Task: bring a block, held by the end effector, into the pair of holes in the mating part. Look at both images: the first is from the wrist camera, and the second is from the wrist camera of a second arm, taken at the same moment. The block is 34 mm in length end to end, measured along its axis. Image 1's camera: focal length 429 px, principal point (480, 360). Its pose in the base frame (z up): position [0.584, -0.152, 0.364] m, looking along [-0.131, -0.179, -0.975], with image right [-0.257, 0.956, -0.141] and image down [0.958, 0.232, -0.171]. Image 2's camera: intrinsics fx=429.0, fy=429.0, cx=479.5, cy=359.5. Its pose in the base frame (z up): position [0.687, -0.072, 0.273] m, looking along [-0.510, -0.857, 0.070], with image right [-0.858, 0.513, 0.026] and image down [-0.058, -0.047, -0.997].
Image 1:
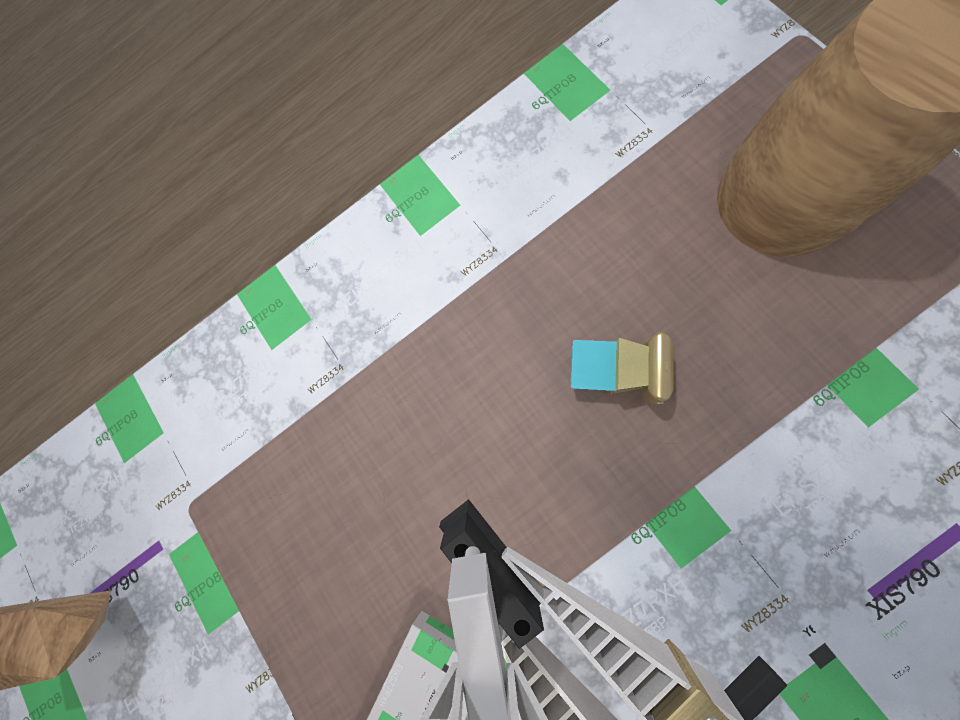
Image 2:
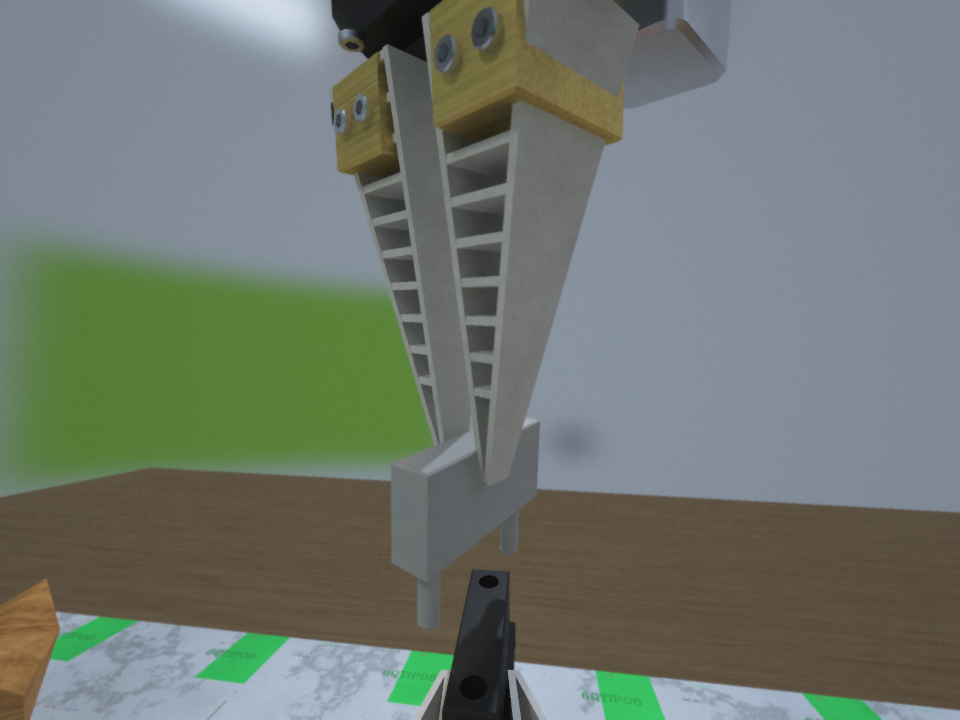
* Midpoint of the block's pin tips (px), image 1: (481, 604)
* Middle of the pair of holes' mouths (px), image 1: (492, 589)
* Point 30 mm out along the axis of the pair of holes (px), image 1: (493, 657)
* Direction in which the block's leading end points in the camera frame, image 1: [-0.01, 0.01, 1.00]
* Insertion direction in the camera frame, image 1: [0.02, -0.01, 1.00]
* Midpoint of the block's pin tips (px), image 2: (473, 582)
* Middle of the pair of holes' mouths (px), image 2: (482, 626)
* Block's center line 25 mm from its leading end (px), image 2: (476, 476)
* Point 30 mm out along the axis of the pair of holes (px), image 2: (479, 498)
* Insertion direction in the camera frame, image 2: [0.02, 0.99, 0.15]
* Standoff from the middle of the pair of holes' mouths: 8.7 mm
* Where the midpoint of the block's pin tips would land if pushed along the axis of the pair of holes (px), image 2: (474, 617)
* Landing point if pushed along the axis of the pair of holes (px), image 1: (482, 587)
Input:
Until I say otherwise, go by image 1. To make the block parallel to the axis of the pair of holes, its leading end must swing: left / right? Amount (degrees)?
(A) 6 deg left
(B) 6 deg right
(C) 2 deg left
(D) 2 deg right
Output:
D
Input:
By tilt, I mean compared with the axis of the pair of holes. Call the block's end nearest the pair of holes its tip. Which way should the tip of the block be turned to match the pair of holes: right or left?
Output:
Right
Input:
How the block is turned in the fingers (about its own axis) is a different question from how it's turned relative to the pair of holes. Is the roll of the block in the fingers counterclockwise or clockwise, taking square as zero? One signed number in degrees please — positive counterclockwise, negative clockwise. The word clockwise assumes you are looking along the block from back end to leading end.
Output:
11
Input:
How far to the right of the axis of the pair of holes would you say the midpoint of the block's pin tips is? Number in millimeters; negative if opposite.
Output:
-3.1
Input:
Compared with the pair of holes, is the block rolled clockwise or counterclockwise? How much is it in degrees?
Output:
Clockwise, 28 deg
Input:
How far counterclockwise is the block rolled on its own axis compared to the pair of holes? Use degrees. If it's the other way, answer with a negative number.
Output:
-28
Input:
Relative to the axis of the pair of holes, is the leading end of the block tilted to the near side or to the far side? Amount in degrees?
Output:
Far side, 1 deg
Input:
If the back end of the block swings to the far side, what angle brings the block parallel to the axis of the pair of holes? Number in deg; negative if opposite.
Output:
1
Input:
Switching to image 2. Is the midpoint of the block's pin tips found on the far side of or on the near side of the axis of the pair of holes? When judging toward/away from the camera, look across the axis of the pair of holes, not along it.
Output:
Far side
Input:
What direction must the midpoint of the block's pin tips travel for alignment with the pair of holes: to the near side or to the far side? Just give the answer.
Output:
Near side
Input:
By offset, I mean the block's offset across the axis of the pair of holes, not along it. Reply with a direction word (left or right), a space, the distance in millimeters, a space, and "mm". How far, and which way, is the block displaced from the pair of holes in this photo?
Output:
left 1.7 mm
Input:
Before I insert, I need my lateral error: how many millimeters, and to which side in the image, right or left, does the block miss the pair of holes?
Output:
1.7 mm, left
